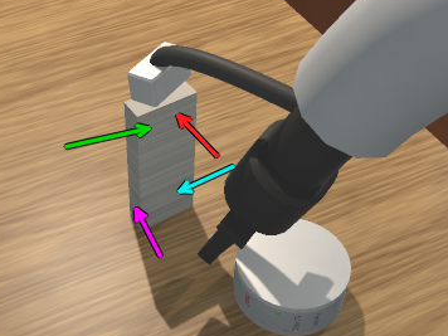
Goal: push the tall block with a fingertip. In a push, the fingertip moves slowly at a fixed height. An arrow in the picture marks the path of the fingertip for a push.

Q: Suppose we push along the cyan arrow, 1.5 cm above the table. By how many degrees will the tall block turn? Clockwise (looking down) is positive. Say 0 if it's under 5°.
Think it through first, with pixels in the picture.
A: The push goes from [232, 166] to [180, 191].
In the picture, it goes mostly left.
The center of mass is at [161, 158]. Projected to the push's height, it's at [161, 199].
The push's line passes through the center of mass.
Pushing left, through the center of mass, slides it with almost no turn.
Answer: 0
